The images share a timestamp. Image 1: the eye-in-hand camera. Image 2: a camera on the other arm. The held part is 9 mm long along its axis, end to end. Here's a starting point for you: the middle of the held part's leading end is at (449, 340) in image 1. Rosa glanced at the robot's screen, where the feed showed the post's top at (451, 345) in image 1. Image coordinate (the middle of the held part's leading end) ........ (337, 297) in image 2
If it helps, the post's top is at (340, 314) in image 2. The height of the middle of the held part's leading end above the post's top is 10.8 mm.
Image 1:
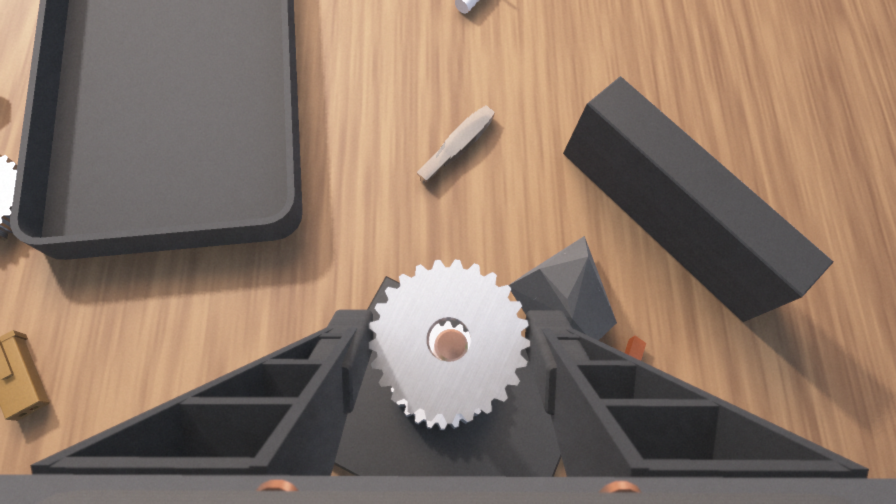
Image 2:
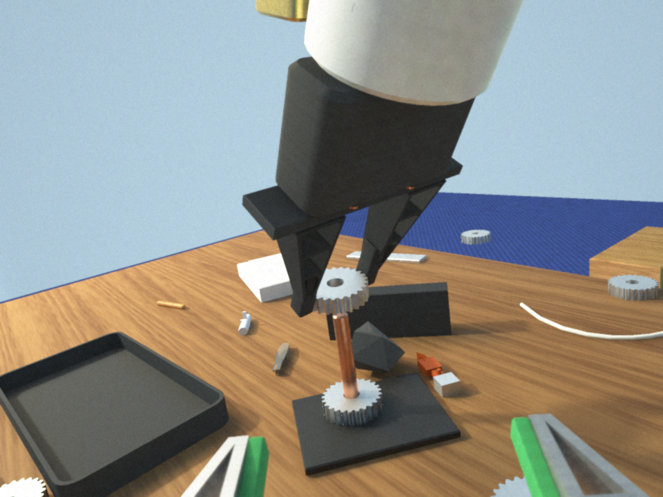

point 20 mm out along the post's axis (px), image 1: (456, 328)
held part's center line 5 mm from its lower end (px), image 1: (449, 340)
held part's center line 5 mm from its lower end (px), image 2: (336, 289)
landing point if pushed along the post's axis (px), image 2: (339, 315)
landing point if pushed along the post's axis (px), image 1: (447, 348)
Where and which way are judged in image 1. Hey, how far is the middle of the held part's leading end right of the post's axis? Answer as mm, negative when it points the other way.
-1
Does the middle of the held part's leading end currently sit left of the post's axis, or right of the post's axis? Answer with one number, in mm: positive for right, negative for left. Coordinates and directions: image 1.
-1
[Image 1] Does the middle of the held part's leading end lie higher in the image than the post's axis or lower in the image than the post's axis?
lower
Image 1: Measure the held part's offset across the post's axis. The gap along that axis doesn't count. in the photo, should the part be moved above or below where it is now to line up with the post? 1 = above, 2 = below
1
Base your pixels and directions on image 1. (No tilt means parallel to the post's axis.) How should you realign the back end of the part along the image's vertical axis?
Tilt it up
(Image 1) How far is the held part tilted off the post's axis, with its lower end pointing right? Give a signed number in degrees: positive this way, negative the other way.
5
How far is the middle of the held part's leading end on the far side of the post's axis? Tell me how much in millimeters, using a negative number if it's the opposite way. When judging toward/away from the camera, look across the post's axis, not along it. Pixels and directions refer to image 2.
-1
